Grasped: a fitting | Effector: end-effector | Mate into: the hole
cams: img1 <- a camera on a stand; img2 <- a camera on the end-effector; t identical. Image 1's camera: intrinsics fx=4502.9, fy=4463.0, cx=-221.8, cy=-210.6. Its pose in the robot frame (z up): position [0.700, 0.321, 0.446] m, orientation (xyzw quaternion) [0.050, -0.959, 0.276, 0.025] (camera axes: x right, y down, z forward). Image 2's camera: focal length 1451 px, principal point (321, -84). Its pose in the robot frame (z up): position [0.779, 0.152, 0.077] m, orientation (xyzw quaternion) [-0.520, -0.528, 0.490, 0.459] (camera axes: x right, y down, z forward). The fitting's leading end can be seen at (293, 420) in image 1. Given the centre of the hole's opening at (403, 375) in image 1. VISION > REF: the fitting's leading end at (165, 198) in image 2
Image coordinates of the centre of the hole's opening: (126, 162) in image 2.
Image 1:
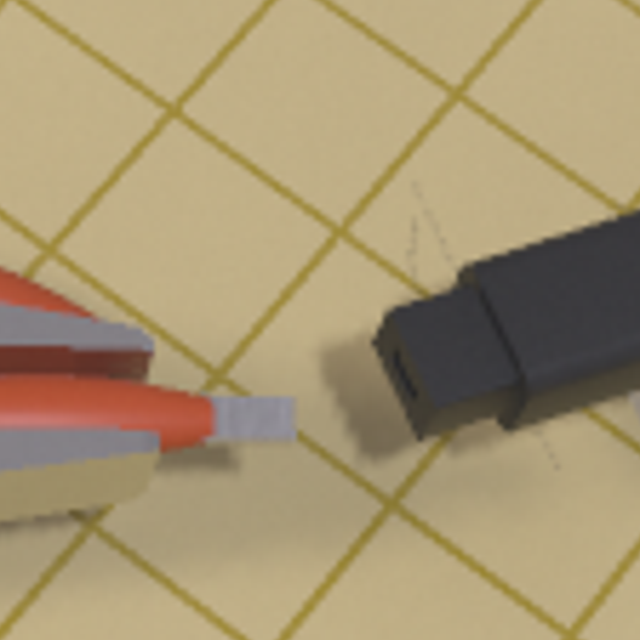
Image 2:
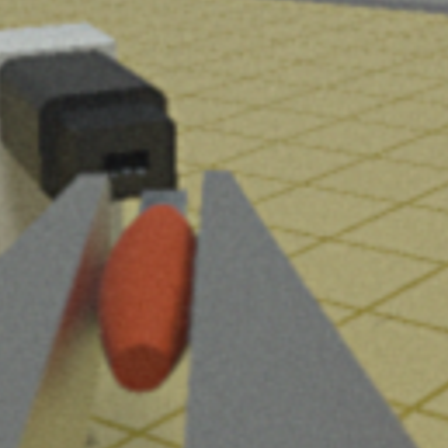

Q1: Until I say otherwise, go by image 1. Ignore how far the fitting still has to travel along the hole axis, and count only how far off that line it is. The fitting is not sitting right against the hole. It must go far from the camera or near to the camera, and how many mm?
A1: Near to the camera, by 0.6 mm.
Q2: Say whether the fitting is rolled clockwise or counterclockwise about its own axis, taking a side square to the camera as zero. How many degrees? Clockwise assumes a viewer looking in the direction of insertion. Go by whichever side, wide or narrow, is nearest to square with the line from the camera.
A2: Unclear from this view: somewhere between 18 degrees clockwise and 39 degrees counterclockwise. I'd look again from closer, or from another side.
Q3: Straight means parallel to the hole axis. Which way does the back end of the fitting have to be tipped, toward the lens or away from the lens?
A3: Toward the lens
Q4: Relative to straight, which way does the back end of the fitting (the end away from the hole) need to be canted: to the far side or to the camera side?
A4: Camera side
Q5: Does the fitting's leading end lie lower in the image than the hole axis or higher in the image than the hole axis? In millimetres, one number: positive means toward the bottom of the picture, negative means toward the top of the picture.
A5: 1.0
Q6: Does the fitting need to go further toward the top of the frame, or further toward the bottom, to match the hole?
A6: Further toward the top
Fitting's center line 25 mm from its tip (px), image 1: (46, 418)
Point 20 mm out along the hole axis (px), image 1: (223, 433)
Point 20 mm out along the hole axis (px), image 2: (181, 209)
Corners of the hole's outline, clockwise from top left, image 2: (102, 155), (149, 149), (150, 169), (103, 175)
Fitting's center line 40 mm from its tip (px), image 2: (143, 355)
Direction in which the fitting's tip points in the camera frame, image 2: [-0.06, -0.11, 0.99]
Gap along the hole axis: 12.4 mm
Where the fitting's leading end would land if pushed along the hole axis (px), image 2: (133, 169)
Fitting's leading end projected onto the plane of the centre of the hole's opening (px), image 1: (404, 385)
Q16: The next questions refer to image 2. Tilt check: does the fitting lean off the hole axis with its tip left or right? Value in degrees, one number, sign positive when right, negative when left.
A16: 19
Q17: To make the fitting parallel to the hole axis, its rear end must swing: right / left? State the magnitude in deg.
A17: Right, 19 degrees
